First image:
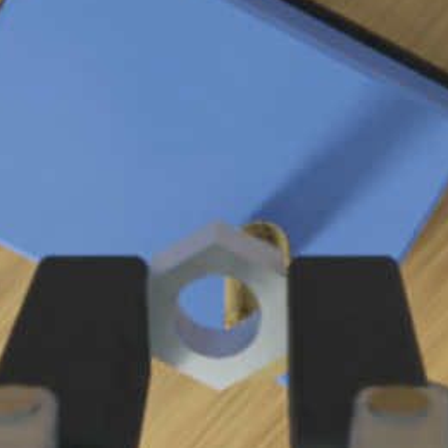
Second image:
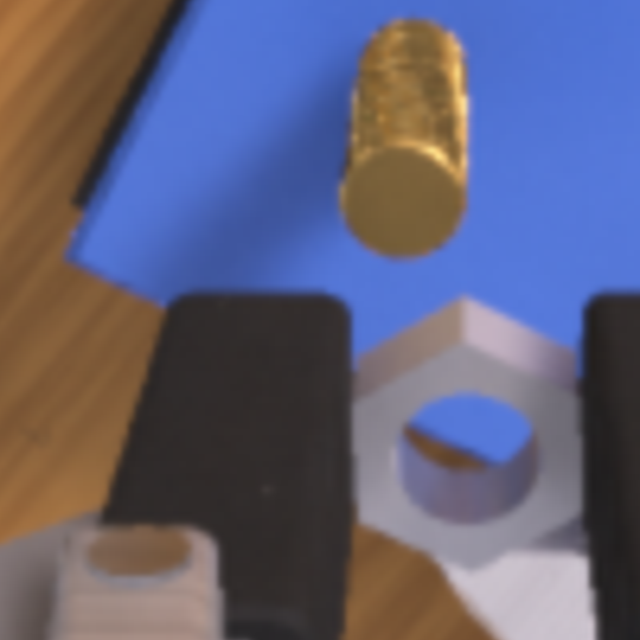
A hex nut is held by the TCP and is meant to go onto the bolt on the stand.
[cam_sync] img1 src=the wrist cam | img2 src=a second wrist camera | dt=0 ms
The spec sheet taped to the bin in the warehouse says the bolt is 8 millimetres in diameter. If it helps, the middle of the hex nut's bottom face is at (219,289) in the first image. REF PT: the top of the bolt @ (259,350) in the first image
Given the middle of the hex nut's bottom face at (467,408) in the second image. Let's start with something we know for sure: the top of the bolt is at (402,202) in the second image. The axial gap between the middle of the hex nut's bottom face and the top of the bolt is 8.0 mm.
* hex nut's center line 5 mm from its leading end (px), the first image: (218,309)
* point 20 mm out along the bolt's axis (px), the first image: (258,444)
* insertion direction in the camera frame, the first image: [0.00, -0.23, 0.97]
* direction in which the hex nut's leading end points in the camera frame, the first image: [0.00, -0.23, 0.97]
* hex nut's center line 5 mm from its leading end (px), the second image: (467,446)
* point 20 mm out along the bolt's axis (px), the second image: (393,332)
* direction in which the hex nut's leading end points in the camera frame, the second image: [-0.02, -0.29, 0.96]
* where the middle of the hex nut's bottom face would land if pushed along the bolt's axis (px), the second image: (466,354)
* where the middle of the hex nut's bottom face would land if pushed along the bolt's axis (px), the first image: (221,259)
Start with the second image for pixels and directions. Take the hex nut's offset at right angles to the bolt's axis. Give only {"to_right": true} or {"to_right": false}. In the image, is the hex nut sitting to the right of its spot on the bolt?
{"to_right": true}
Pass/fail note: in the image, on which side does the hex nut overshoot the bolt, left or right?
Right
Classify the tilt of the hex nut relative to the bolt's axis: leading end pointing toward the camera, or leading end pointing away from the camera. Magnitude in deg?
0 degrees
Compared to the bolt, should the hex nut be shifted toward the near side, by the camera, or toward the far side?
Toward the near side, 10.0 mm.
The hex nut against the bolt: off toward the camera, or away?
away
